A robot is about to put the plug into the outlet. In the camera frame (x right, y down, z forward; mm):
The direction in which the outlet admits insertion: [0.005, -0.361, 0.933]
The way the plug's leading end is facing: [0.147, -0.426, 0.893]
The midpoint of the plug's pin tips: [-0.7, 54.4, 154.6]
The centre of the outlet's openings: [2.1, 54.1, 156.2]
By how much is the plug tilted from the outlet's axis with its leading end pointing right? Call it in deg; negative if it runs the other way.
8

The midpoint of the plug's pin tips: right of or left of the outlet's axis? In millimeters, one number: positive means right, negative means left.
-2.9

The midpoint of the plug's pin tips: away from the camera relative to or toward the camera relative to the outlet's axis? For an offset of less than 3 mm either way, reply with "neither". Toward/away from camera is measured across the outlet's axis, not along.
neither

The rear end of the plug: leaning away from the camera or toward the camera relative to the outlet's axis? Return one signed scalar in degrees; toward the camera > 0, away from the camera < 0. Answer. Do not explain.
-4
